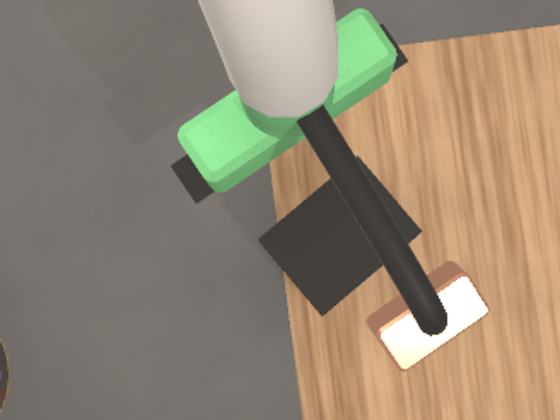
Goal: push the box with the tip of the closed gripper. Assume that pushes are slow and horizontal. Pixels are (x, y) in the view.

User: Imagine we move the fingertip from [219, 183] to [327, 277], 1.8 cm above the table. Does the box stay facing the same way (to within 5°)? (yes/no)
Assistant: no
